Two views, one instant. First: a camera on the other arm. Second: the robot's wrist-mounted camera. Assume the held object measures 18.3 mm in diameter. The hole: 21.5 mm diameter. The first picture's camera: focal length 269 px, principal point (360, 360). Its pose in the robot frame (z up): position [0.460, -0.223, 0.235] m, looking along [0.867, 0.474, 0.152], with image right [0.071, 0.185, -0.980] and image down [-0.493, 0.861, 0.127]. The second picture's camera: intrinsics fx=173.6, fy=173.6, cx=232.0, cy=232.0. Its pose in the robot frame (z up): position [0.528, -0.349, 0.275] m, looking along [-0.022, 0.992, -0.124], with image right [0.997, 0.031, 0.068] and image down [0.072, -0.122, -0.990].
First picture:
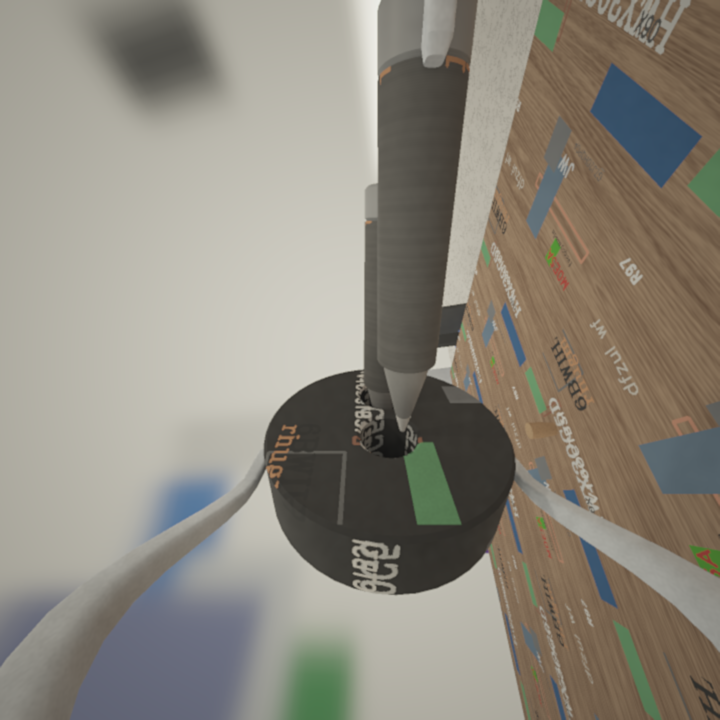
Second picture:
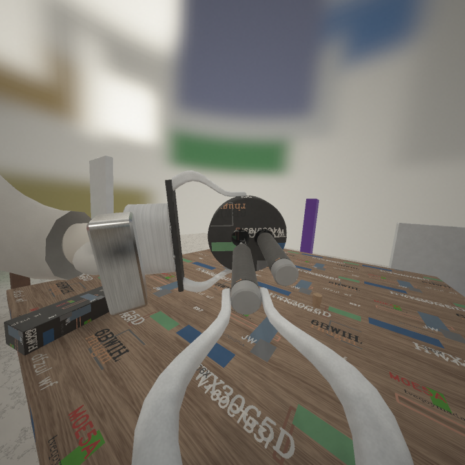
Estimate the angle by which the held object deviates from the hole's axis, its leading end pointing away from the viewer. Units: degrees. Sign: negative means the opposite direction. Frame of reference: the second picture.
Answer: 2

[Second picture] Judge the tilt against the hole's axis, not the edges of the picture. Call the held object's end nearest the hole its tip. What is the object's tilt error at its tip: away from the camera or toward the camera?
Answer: The tip is off by 2° away from the camera.

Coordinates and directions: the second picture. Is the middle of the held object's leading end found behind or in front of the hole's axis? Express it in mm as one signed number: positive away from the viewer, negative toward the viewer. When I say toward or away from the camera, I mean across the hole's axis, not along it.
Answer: 5

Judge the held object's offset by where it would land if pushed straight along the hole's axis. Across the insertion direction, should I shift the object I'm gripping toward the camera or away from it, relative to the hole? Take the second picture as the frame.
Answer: I should shift it toward the camera.

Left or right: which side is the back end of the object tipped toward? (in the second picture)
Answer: Left

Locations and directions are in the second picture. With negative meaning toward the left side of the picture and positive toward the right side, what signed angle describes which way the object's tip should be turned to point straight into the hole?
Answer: -2°
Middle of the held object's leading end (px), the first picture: (402, 429)
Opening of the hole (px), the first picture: (388, 434)
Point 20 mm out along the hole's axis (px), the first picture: (391, 387)
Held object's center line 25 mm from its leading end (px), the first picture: (405, 371)
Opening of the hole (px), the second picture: (240, 238)
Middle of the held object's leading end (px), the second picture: (241, 243)
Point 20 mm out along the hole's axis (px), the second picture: (242, 245)
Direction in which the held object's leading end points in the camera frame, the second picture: [0.02, -0.27, 0.96]
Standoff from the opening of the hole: 2 mm
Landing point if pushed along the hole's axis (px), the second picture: (240, 242)
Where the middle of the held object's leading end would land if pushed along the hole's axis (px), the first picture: (402, 433)

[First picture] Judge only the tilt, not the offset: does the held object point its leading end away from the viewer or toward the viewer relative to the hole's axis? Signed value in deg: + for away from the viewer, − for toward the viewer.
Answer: 3
